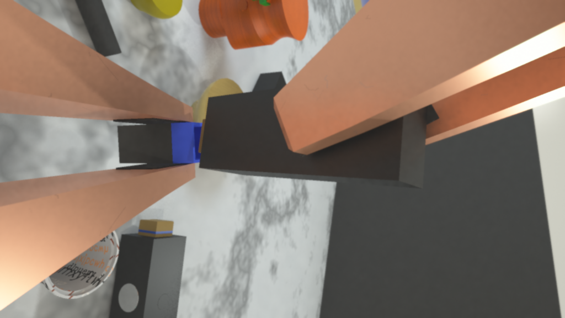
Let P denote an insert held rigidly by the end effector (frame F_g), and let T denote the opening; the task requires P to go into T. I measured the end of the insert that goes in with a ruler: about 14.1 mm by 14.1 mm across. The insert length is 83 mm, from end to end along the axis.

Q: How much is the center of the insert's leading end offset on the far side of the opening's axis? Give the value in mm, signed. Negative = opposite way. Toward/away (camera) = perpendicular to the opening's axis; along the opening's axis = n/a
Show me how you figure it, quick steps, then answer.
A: Tip at (212, 139), opening at (203, 142)
Gap along the axis ≈ 5.1 mm
Pushed straight in, it lands at (202, 139)
Its miss has a component of 1.4 px closer to the camera
Scale that way ≈ 1.22 px/mm
Offset = 1.4 / 1.22 = 1.1 mm
Answer: -1.1
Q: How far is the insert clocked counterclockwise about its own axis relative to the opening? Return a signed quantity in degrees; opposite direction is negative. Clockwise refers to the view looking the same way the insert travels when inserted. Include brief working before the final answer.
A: Across its tip, its midline runs from (210, 154) to (214, 124)
Matched to the opening, that would run from (212, 154) to (212, 123)
So it's rolled about 12° clockwise
Answer: -12
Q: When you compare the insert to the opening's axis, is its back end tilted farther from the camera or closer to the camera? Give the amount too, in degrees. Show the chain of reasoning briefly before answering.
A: If it were straight, the insert would be seen about 60° from end-on
It's seen about 42° from end-on
Its back end leans 60 - 42 = 18° closer to the camera, so its tip points farther from the camera
Answer: 18 degrees closer
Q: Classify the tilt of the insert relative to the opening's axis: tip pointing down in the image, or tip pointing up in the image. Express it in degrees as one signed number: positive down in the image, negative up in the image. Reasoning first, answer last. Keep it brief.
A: Tip at (212, 139)
50 mm back along its center line: (312, 137)
If it were straight, that would be at (327, 135)
The difference has a component of 1.4 px down in the image
At about 2.76 px/mm, that's 1.4 / 2.76 = 0.5 mm
Its back end leans asin(0.5 / 50) = 1° that way, so its tip points up in the image
Answer: -1
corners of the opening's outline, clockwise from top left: (193, 125), (211, 126), (212, 157), (195, 160)
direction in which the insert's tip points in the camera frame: [-0.81, -0.03, 0.59]
